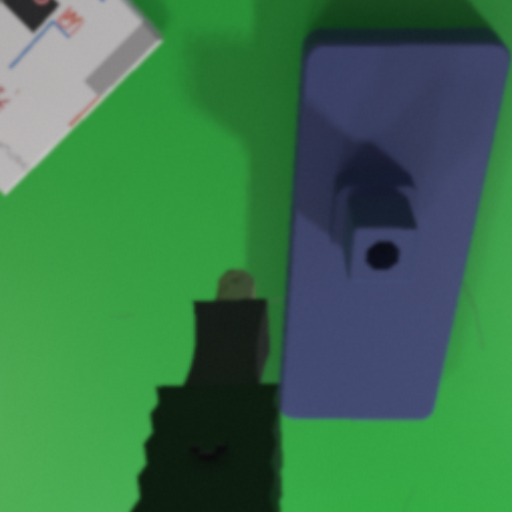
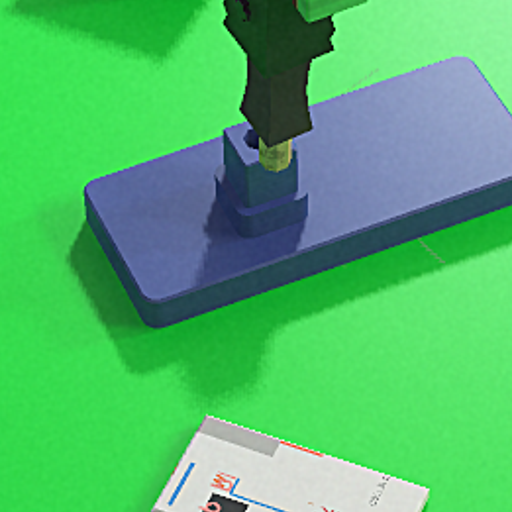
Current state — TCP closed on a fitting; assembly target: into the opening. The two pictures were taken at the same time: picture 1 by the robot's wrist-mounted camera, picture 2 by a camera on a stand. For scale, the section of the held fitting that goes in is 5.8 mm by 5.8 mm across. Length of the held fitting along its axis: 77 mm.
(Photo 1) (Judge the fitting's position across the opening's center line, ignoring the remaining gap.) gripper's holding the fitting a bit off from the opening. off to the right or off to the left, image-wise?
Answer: to the left
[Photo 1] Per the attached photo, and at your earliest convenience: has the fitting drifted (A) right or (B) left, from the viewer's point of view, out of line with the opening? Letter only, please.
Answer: B
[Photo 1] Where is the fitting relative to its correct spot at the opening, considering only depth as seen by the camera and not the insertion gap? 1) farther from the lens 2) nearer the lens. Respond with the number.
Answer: 2
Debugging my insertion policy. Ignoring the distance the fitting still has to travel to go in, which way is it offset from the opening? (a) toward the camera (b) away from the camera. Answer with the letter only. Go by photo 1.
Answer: a
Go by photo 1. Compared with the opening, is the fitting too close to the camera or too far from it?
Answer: Too close
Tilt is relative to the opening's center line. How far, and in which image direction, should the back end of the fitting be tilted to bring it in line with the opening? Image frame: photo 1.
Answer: 4° to the right
